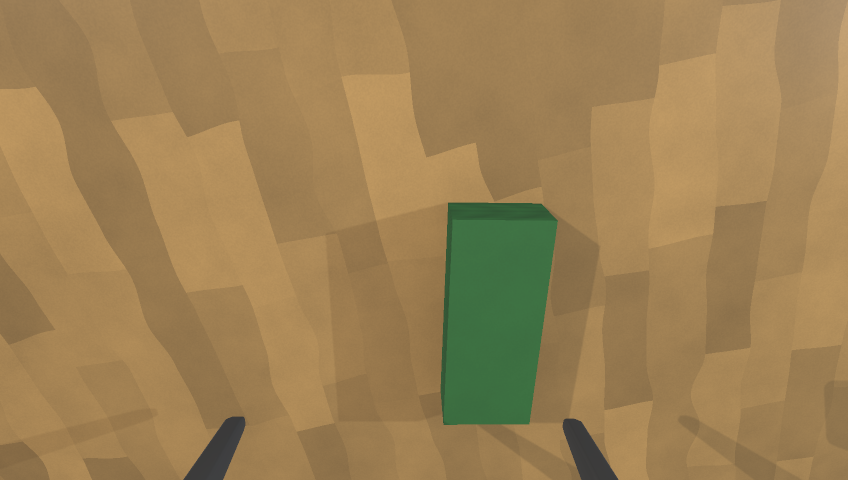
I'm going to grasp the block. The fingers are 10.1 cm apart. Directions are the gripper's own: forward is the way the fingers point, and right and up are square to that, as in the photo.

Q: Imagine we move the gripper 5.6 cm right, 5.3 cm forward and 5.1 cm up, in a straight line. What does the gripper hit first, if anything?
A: Nothing

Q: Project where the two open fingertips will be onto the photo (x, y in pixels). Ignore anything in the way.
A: (424, 216) and (678, 222)

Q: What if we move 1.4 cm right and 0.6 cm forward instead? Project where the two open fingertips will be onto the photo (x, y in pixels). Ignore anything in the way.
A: (294, 407) and (597, 409)

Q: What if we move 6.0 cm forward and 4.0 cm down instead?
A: (300, 390) and (510, 392)

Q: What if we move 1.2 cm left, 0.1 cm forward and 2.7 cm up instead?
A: (192, 346) and (533, 350)
